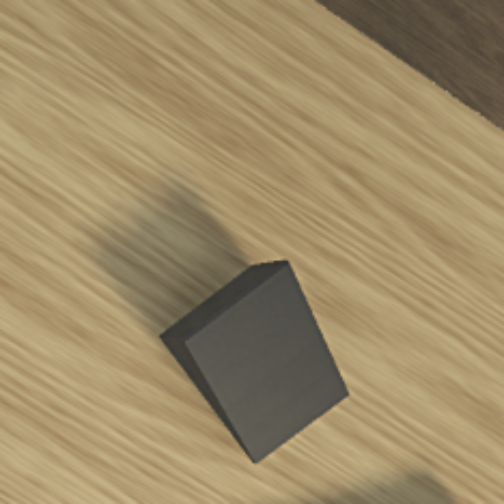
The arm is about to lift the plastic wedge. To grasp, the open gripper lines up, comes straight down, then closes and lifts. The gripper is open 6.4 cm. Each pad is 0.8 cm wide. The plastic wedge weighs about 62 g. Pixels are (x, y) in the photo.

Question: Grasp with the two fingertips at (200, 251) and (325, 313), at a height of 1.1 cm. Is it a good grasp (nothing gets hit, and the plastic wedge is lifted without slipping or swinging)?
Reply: No
